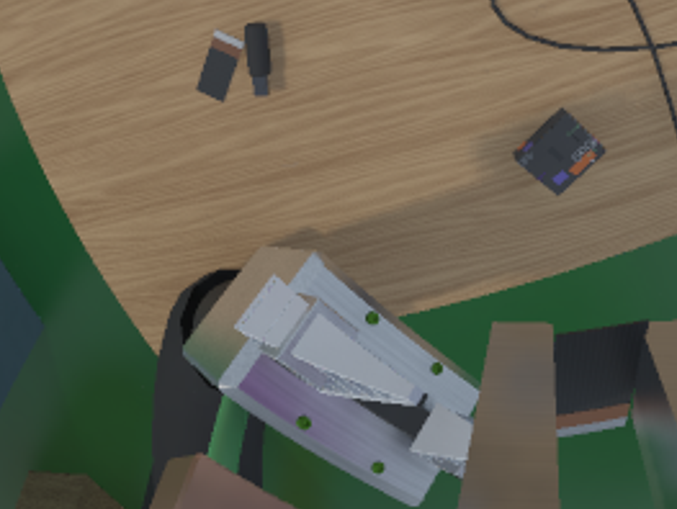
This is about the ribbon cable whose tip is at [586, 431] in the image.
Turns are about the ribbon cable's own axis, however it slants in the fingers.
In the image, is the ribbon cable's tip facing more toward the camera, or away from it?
Away
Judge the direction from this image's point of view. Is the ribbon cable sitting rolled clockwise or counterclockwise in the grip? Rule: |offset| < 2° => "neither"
Counterclockwise
